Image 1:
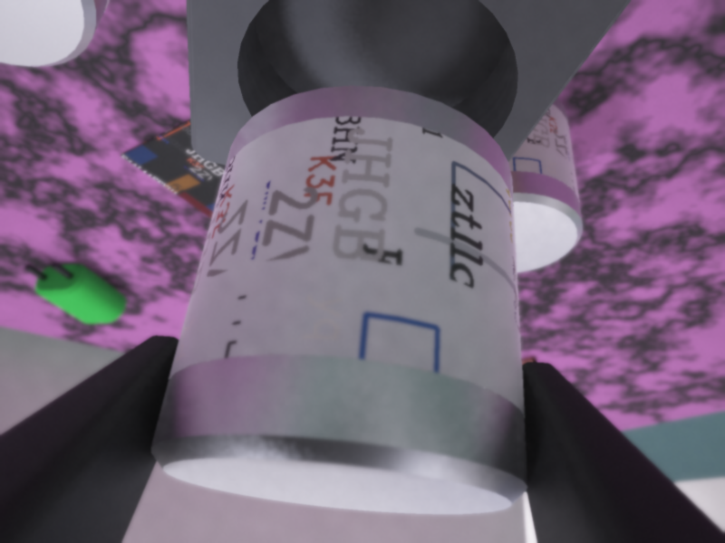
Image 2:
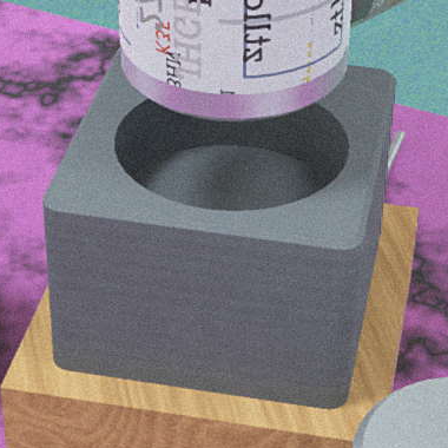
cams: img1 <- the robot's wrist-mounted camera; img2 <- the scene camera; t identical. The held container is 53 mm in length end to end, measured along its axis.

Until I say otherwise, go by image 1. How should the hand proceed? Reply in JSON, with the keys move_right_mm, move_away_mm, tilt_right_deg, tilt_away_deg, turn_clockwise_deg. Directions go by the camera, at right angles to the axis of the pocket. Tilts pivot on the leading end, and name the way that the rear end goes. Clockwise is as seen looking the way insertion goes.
{"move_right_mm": -0.1, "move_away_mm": -1.1, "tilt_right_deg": 1, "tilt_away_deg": 0, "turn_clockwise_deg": 0}
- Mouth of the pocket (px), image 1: (375,96)
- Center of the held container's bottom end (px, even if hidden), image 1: (369,184)
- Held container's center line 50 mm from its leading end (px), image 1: (339,470)
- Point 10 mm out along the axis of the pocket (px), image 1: (372,134)
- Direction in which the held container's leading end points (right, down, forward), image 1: [0.09, -0.88, 0.47]
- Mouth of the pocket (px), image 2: (231,141)
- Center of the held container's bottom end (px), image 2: (234,64)
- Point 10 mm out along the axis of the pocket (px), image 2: (232,105)
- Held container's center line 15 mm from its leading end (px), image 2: (234,4)
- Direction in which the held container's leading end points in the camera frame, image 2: [-0.01, 0.78, 0.63]
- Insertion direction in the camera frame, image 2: [-0.03, 0.78, 0.62]
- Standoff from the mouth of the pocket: 0.021 m
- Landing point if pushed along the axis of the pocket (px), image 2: (232,144)
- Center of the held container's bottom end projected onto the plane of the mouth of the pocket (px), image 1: (376,100)
